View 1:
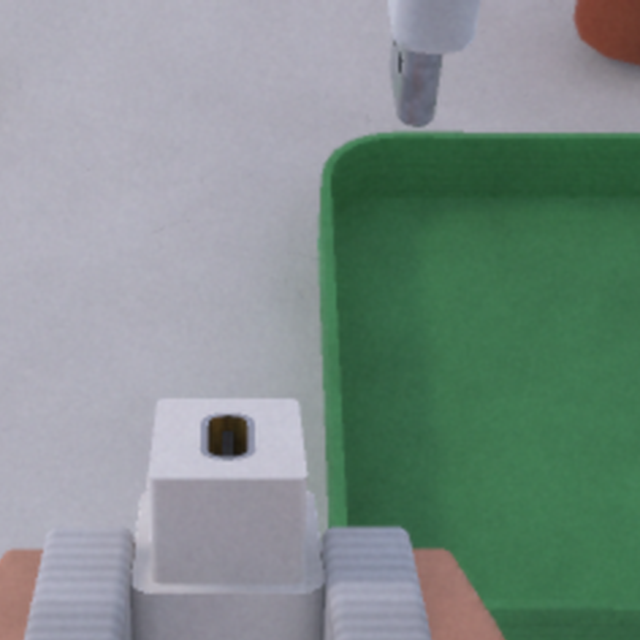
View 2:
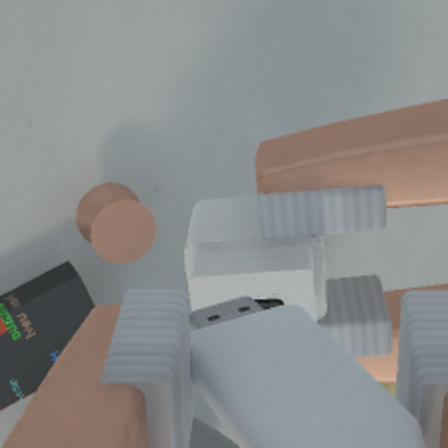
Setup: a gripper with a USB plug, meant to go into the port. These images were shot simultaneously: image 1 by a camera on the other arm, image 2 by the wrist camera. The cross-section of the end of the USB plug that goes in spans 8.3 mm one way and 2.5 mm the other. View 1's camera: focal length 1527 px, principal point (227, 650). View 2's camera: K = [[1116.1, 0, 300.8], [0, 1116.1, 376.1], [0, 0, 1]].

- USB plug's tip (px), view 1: (410, 94)
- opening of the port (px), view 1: (227, 436)
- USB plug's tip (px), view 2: (220, 312)
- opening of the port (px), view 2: (254, 309)
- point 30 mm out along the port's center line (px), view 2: (245, 430)
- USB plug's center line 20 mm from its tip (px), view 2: (287, 388)
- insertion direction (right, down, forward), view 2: [0.00, -0.52, 0.85]
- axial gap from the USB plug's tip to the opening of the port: 23.7 mm
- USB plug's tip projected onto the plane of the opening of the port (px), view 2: (231, 228)
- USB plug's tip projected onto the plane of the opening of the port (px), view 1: (392, 427)

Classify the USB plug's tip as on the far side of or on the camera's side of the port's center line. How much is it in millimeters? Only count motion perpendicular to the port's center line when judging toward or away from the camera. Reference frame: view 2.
11.8 mm to the camera's side

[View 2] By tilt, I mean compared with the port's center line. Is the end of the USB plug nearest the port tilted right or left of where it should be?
left

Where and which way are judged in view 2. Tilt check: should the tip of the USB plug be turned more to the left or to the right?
right

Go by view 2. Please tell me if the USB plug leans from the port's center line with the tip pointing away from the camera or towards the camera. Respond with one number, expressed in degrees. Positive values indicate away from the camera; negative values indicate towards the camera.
6.1

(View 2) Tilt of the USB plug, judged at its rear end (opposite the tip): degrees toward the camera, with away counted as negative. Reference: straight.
6.1°

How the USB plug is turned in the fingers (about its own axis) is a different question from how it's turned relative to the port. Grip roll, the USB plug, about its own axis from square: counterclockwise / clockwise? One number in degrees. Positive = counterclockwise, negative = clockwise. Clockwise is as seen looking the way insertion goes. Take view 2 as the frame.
7.1

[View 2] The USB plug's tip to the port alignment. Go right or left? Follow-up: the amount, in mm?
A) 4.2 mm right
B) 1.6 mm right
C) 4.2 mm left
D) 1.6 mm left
A
